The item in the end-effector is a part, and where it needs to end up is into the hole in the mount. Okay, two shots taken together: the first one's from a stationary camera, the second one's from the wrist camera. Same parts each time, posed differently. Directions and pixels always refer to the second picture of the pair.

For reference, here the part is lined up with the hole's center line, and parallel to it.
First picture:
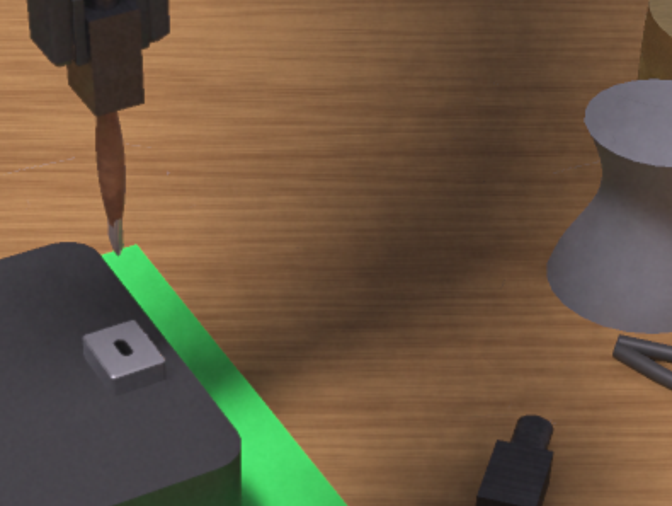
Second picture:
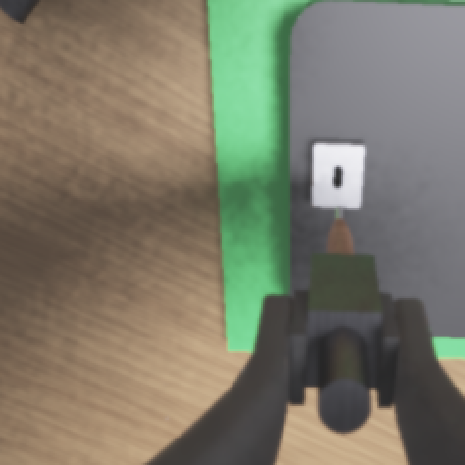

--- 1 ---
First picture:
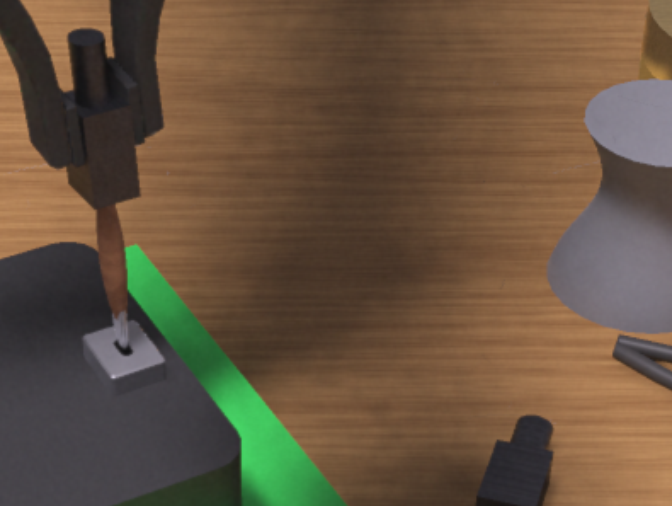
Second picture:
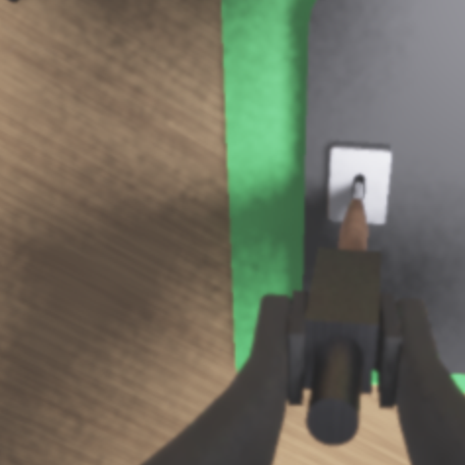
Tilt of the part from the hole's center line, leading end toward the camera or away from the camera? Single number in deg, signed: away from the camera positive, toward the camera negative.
-7
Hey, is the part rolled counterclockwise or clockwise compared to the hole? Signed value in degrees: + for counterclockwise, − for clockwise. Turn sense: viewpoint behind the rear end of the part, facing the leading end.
0
